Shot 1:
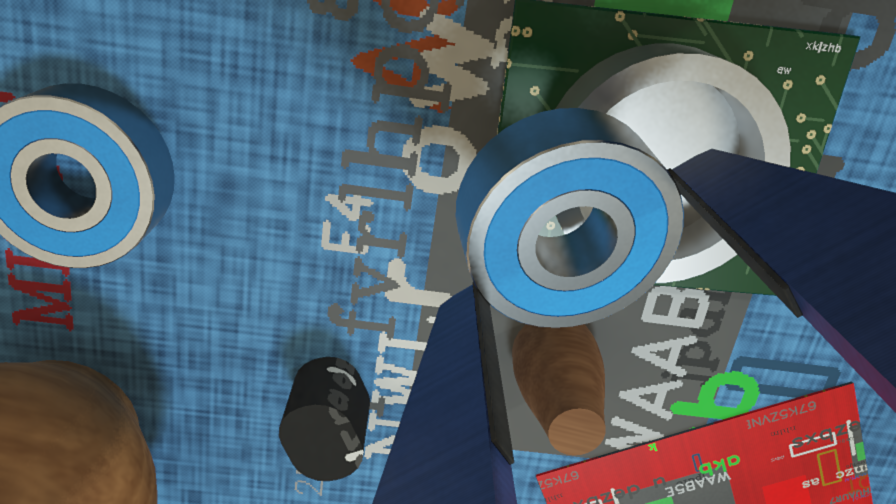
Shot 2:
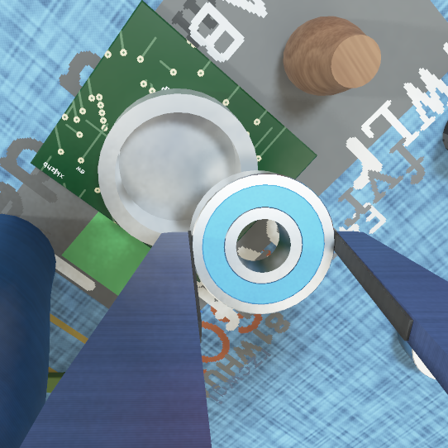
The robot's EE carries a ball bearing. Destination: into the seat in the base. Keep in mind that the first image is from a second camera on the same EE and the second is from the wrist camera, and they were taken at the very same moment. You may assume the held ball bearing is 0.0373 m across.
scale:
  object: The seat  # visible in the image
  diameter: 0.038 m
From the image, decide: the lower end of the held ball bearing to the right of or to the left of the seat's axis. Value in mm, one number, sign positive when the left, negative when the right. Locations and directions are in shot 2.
-17
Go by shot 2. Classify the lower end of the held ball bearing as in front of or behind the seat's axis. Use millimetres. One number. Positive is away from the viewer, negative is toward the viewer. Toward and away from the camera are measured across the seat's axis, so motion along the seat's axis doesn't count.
19
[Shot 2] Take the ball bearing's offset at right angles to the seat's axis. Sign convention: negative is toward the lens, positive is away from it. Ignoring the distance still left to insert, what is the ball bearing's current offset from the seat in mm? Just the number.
19
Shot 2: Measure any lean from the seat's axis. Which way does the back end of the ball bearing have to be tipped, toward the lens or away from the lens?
Away from the lens
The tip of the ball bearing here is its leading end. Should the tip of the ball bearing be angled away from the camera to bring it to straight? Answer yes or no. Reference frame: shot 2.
no
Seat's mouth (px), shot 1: (669,175)
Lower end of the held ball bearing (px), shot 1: (556,204)
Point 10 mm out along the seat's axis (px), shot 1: (685,192)
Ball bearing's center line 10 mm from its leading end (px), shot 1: (571,233)
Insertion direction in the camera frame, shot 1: [-0.02, -0.40, 0.91]
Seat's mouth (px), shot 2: (178,177)
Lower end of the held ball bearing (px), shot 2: (254,236)
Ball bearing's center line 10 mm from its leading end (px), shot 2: (261,243)
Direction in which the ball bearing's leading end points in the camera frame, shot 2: [-0.02, -0.21, 0.98]
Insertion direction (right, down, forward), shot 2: [-0.02, -0.42, 0.91]
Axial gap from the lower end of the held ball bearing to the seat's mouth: 15 mm
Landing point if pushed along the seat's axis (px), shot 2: (246,217)
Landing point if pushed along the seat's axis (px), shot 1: (545,178)
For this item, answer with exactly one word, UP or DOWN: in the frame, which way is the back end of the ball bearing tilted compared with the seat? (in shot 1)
DOWN
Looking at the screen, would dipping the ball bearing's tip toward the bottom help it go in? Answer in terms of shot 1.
Yes
